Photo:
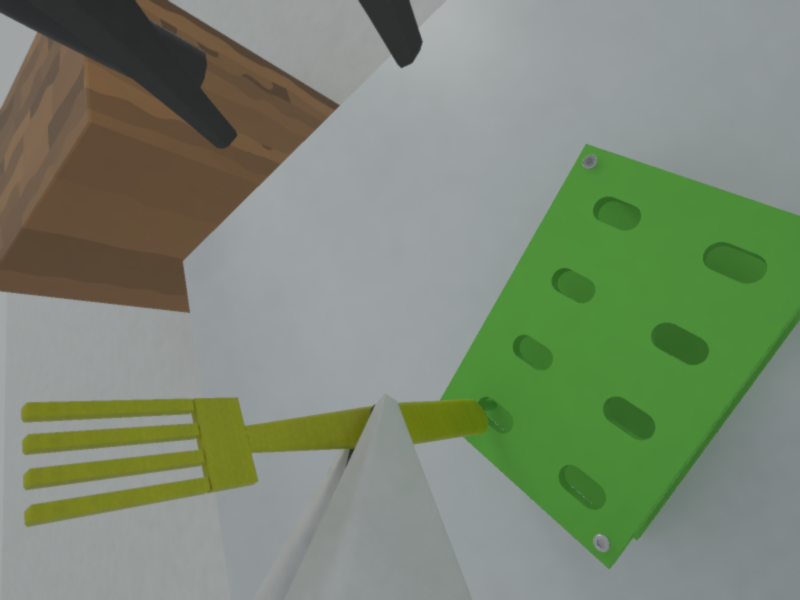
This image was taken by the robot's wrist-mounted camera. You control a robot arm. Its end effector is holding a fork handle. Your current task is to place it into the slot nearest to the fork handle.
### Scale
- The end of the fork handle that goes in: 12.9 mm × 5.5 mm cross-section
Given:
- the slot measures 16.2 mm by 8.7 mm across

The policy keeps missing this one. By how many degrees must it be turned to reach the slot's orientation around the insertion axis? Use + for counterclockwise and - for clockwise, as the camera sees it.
27°
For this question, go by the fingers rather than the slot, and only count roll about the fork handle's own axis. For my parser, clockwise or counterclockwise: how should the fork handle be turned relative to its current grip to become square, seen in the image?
counterclockwise
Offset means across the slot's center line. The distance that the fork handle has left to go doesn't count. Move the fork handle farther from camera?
No
